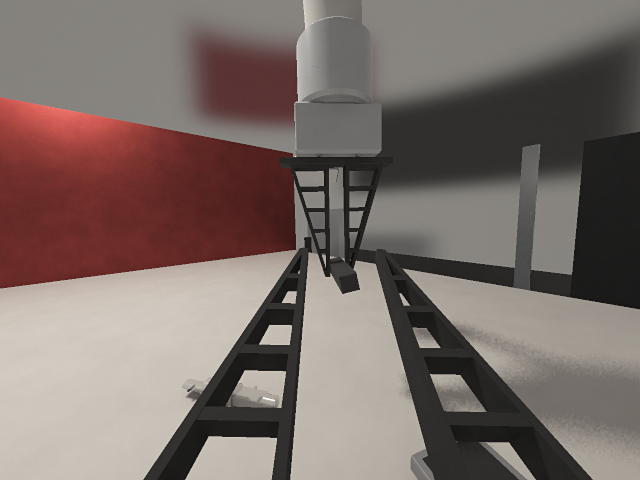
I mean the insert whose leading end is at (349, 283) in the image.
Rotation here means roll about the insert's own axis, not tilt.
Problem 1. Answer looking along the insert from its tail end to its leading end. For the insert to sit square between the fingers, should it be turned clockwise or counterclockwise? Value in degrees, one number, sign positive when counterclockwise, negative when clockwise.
12
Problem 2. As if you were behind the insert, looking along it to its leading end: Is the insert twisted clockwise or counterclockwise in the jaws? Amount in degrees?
12° clockwise
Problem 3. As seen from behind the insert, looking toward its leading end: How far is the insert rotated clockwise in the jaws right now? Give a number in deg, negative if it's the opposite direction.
12
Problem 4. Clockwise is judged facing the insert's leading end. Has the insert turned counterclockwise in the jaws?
yes
